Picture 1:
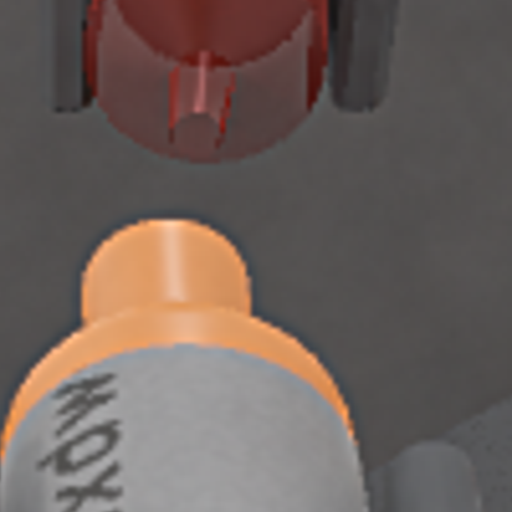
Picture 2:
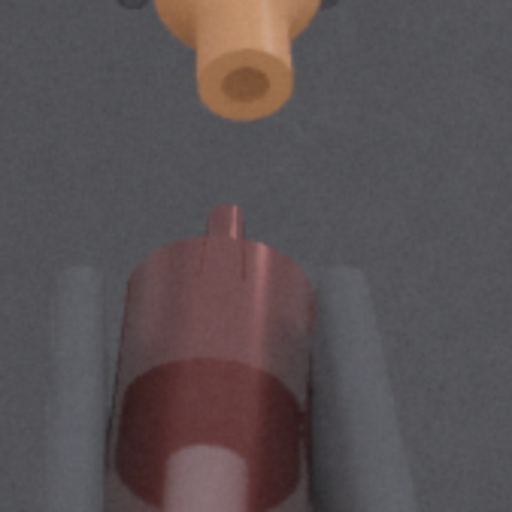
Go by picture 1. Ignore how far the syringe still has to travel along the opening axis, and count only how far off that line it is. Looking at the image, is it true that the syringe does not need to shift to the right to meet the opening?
Yes
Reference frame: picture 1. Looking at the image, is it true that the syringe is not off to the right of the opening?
No
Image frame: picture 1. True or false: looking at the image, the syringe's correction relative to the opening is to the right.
False
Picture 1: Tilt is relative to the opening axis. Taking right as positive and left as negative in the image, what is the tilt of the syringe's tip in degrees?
-6°
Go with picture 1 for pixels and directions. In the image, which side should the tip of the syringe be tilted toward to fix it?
Right
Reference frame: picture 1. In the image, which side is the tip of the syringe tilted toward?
Left
